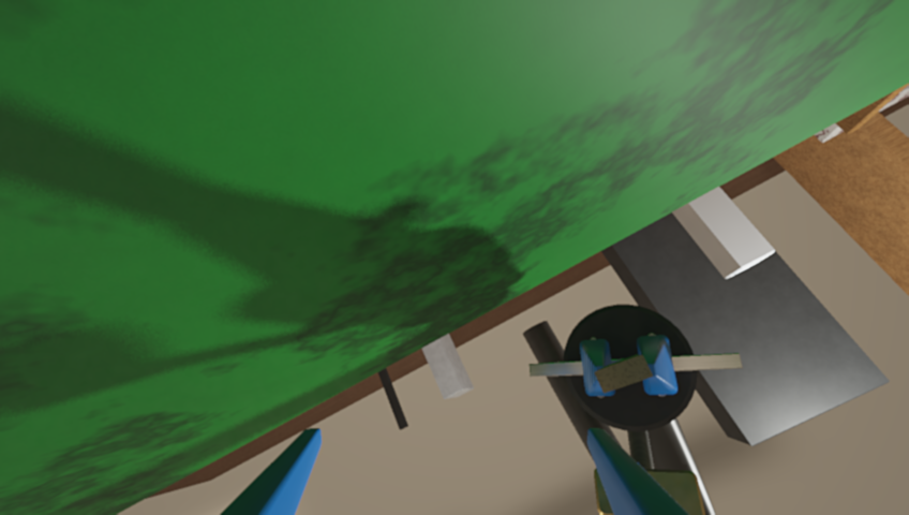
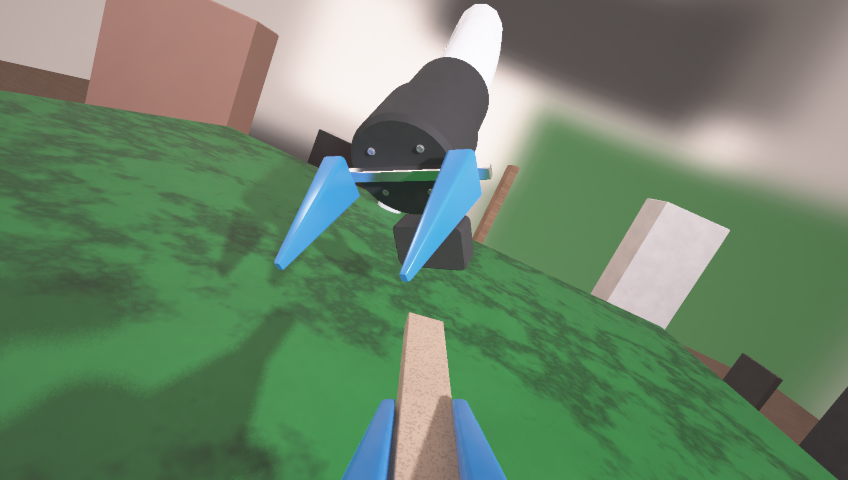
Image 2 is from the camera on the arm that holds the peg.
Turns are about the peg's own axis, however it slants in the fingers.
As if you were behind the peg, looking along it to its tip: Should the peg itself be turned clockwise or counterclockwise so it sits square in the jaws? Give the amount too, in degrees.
Counterclockwise, 17°
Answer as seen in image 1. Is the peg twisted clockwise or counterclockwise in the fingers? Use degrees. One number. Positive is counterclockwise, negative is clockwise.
17
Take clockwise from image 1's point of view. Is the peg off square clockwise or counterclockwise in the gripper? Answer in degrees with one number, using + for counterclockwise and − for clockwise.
17
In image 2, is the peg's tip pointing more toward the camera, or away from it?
Away
